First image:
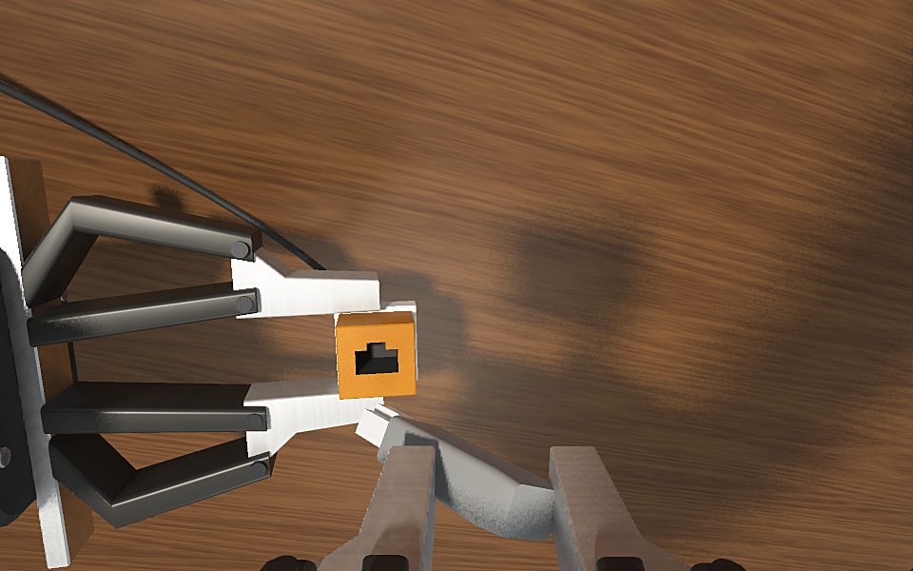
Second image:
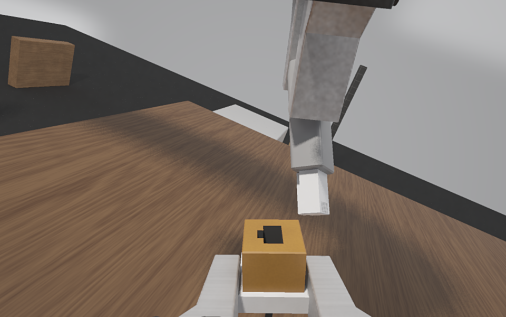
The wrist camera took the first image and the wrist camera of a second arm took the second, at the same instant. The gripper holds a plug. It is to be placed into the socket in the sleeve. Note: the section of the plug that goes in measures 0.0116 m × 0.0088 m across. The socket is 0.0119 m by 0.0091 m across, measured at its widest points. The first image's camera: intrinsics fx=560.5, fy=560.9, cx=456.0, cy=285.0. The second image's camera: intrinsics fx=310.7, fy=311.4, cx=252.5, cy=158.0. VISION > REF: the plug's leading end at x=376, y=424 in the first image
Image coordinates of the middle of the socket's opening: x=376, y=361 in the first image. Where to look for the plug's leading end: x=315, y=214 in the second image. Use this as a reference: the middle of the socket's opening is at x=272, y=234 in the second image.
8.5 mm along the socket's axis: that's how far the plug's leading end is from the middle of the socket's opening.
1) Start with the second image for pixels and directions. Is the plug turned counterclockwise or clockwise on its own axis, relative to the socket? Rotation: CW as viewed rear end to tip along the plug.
clockwise

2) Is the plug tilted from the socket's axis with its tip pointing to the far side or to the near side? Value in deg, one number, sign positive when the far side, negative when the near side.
-31.6

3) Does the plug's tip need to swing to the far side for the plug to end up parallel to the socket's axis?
yes
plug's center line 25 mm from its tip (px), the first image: x=432, y=456
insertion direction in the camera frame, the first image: [-0.14, -0.18, 0.97]
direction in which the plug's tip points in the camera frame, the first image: [-0.64, -0.11, 0.76]
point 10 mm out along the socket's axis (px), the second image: x=273, y=209
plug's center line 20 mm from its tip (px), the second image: x=312, y=158
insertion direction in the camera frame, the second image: [0.00, 0.95, 0.32]
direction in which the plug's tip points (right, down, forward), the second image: [0.01, 0.97, -0.23]
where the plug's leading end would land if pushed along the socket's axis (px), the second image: x=314, y=235
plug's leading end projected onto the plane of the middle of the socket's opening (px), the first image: x=376, y=411

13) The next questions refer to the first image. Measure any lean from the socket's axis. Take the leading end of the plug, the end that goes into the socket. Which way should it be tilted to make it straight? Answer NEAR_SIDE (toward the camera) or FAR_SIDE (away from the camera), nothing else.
NEAR_SIDE

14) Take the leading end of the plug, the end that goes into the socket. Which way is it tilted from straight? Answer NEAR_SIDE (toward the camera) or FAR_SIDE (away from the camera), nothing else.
FAR_SIDE

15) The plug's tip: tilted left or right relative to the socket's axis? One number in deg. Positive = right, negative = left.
-31.8

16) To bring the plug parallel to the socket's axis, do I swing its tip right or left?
right

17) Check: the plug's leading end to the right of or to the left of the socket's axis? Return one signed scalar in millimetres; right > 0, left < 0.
0.0
